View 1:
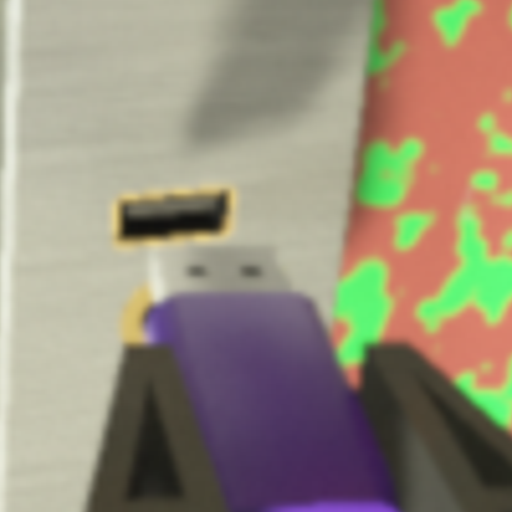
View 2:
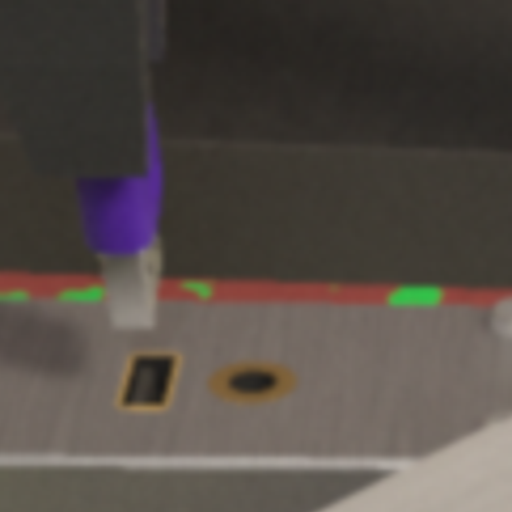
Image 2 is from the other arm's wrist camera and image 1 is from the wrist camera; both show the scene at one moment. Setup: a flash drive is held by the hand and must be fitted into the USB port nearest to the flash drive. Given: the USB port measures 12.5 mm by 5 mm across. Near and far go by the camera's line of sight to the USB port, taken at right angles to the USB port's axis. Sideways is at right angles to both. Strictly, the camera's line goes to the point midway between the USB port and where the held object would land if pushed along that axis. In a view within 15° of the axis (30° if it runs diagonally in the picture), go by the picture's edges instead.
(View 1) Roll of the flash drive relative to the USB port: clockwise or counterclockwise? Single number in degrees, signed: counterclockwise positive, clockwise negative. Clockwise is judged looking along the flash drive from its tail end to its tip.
1.4

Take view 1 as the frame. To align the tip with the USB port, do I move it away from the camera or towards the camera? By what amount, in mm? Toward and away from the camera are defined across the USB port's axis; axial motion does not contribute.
Away, 1 mm

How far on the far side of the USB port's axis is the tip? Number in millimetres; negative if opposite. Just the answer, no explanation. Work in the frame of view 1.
-1

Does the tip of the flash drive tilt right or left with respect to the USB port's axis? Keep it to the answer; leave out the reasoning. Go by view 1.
Right

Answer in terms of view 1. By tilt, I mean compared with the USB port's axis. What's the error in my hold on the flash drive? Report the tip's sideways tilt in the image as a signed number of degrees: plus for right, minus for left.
10.8°

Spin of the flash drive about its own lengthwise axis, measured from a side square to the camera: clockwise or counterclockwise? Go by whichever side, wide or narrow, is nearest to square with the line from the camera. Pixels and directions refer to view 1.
Clockwise
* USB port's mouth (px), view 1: [173, 216]
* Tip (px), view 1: [212, 265]
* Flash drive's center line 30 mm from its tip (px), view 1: [269, 431]
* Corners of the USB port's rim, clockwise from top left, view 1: [118, 200], [231, 189], [227, 233], [115, 244]
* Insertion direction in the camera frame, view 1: [-0.29, -0.52, 0.80]
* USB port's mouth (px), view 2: [149, 381]
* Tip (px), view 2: [137, 293]
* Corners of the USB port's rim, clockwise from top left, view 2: [134, 355], [177, 355], [164, 407], [119, 407]
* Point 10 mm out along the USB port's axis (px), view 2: [141, 304]
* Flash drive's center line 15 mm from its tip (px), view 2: [120, 190]
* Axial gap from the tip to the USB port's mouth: 12 mm
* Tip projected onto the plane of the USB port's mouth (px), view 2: [146, 384]
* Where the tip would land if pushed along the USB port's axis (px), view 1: [167, 216]
